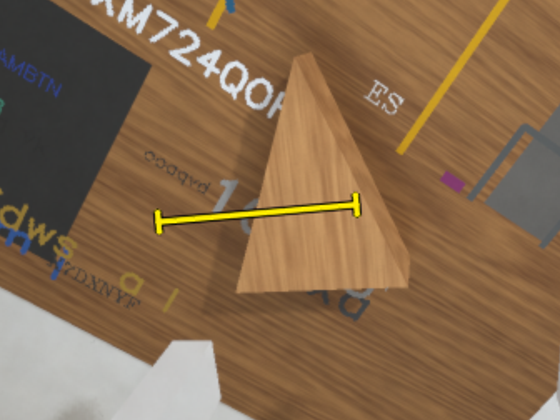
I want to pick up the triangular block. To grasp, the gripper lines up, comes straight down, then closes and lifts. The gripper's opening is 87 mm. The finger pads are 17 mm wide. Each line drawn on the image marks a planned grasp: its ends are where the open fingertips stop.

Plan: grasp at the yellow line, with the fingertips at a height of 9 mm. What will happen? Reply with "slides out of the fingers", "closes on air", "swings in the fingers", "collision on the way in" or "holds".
collision on the way in
